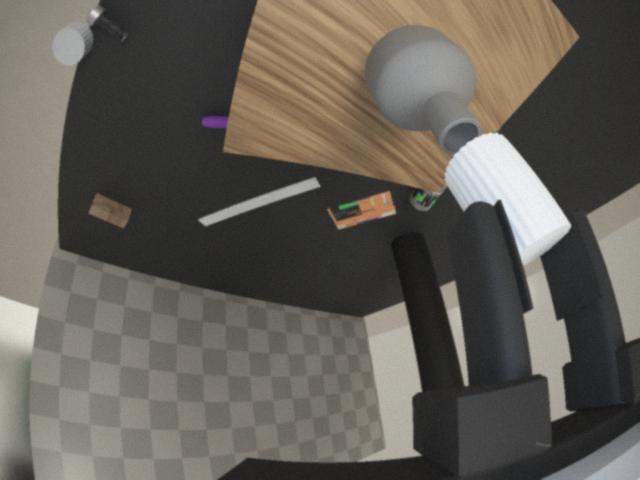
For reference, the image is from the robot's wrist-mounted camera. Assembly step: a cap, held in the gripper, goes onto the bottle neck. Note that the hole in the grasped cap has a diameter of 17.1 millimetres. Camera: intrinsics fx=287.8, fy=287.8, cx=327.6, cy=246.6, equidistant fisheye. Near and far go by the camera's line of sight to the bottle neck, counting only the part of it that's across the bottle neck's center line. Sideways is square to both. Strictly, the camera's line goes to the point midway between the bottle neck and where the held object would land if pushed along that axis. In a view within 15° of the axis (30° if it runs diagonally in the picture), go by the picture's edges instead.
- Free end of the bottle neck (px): (461, 137)
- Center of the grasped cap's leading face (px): (477, 162)
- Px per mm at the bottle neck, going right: 3.0
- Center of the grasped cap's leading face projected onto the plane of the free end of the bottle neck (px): (460, 135)
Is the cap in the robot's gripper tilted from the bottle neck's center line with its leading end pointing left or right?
Left
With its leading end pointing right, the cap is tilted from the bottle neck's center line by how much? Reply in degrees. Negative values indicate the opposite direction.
-6.8
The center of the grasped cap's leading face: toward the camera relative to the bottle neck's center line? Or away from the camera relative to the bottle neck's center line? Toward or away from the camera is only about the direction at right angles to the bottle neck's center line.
Toward
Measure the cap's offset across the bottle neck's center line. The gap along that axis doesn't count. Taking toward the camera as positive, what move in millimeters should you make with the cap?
-1 mm
